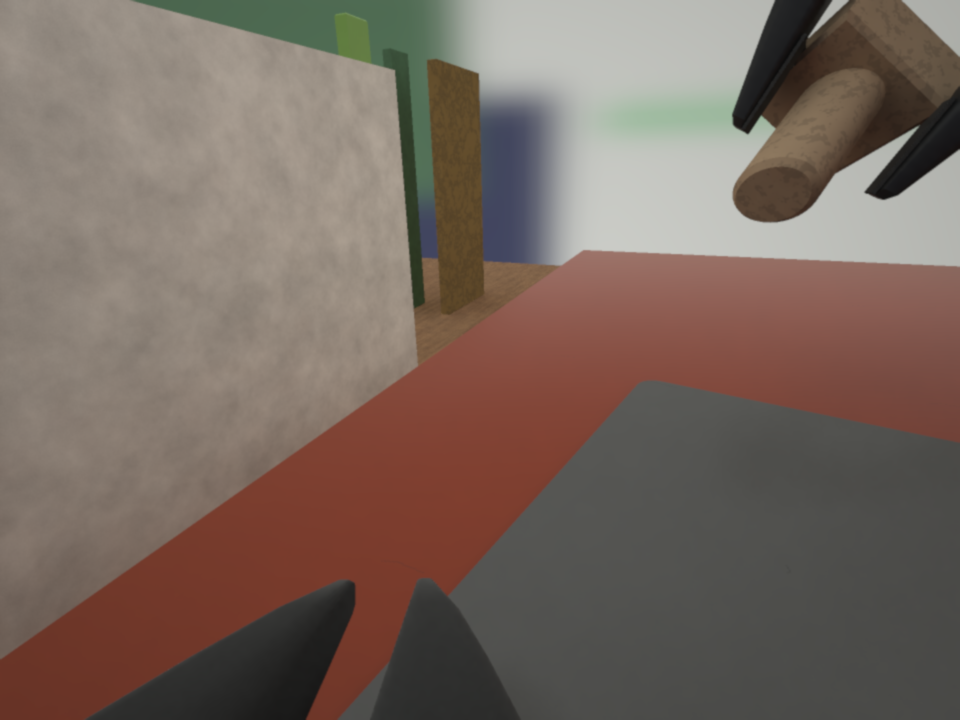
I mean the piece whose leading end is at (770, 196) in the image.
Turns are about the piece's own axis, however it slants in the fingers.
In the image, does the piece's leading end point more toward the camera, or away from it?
toward
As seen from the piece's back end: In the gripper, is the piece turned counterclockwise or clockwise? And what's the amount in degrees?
19 degrees counterclockwise
